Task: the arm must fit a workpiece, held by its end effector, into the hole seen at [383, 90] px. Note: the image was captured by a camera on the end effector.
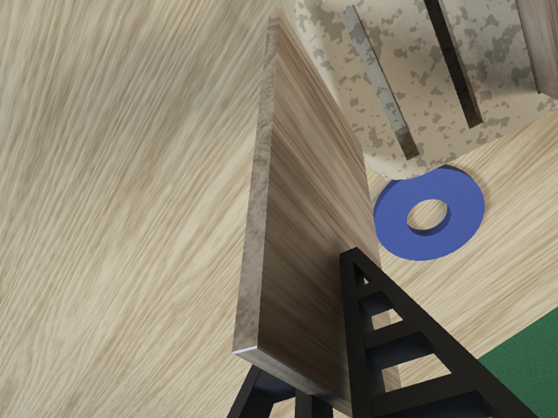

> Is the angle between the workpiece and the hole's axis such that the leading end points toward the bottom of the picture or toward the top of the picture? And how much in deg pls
up, 17°
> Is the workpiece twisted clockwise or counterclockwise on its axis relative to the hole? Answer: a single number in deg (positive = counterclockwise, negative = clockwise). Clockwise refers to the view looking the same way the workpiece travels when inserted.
0
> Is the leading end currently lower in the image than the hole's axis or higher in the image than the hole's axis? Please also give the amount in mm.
higher, 2.2 mm
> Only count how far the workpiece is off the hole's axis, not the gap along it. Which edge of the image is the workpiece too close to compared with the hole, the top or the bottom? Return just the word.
top
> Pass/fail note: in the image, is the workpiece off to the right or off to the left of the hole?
Off to the left
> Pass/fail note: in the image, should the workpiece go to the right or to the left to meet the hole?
To the right
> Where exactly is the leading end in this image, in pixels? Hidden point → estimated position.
[321, 88]
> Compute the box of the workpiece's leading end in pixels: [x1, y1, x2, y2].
[269, 6, 361, 149]
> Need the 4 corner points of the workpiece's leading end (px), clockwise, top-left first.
[269, 14], [280, 6], [361, 145], [352, 149]
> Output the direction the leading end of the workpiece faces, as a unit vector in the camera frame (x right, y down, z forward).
[0.01, -0.78, 0.63]
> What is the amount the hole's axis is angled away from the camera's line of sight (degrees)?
18°
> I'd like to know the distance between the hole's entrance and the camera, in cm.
14.0 cm
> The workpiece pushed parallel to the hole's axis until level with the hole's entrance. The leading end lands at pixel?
[320, 83]
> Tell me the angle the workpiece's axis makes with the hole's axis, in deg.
17°
